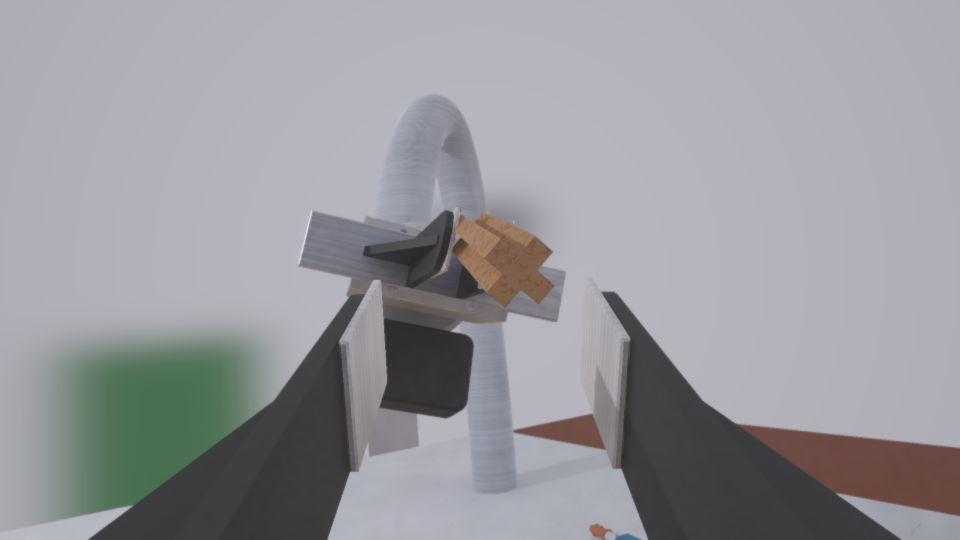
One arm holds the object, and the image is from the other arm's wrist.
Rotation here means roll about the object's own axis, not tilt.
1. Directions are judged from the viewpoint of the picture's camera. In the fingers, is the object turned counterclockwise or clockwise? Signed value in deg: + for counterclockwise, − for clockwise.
-26
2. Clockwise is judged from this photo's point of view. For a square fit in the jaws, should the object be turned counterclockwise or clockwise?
counterclockwise
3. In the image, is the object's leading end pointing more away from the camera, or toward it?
toward
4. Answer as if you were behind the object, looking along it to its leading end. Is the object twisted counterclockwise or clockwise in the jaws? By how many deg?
counterclockwise, 26 degrees
